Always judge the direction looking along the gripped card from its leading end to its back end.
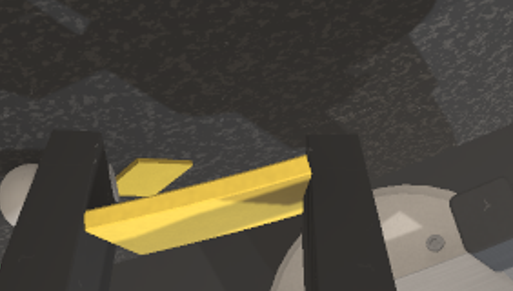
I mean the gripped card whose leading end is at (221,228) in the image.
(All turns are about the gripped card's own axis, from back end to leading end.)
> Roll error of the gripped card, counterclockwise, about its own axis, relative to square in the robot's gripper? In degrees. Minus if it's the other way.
-16
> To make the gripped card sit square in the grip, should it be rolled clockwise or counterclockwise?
Counterclockwise
